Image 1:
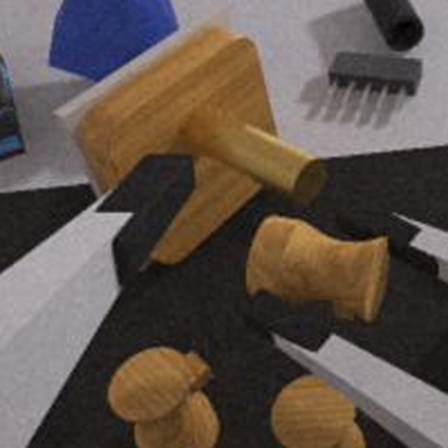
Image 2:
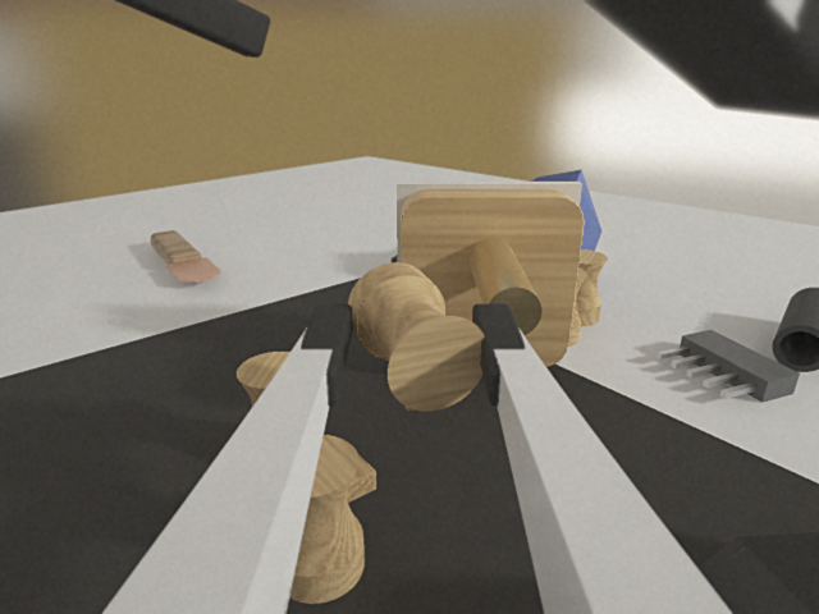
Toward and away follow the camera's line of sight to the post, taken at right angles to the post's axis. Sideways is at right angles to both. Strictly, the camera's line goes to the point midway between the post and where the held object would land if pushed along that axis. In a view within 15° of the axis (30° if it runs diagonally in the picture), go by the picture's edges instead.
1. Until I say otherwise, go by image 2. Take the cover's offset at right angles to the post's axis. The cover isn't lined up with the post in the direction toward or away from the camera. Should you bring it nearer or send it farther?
Farther

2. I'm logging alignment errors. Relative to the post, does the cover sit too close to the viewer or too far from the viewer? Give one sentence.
It sits too close to the viewer.

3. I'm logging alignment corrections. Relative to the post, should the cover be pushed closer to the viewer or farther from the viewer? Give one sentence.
It should be pushed farther from the viewer.

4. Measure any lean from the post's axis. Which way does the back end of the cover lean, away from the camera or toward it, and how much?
Away from the camera, 6 degrees.

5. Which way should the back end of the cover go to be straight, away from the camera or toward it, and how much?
Toward the camera, 6 degrees.

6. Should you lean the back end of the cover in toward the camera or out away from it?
toward

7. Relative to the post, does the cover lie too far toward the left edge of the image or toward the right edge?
It lies too far toward the left edge.

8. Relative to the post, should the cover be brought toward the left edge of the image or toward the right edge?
It should be brought toward the right edge.

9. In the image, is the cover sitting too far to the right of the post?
No

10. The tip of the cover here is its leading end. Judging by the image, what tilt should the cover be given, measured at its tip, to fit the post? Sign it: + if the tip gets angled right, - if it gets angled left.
19°

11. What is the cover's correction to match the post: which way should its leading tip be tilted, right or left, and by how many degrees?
Right, 19 degrees
